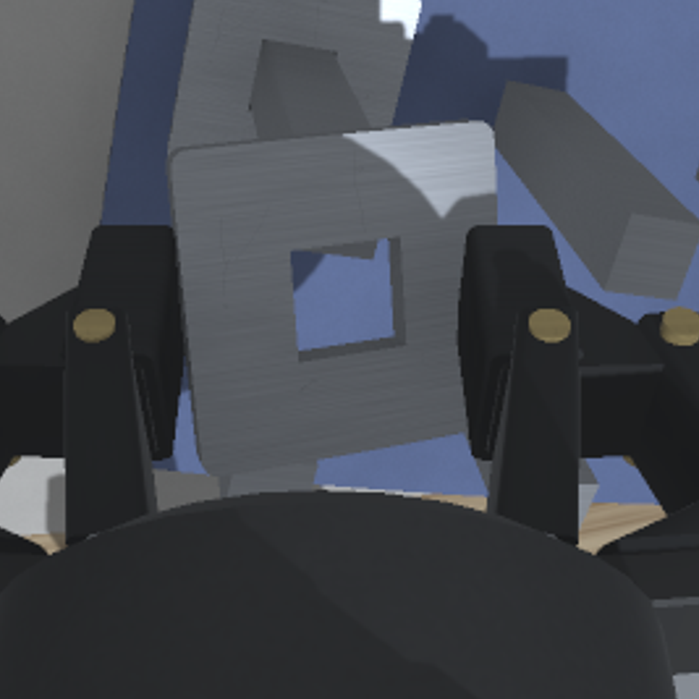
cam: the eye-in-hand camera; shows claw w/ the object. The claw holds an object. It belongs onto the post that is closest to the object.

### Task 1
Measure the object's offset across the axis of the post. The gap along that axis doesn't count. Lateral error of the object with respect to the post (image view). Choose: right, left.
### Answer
Left
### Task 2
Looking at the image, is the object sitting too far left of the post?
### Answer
Yes
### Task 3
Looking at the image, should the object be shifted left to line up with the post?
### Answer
No
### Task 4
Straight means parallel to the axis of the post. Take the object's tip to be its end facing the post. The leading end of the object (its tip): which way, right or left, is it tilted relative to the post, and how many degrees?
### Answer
Left, 13°
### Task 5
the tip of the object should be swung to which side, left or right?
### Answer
right
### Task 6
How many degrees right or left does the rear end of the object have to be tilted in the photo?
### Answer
13° left.
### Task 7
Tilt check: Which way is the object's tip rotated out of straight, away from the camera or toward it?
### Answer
The tip is rotated 13° away from the camera.
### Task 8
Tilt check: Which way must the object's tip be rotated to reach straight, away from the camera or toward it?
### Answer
The tip must be rotated 13° toward the camera.
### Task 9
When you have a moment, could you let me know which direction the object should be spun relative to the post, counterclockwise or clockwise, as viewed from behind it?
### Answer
Clockwise
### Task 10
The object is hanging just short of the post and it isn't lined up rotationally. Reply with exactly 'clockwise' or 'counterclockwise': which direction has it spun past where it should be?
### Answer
counterclockwise
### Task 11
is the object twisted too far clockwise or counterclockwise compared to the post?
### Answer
counterclockwise
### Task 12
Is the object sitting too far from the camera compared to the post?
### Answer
Yes
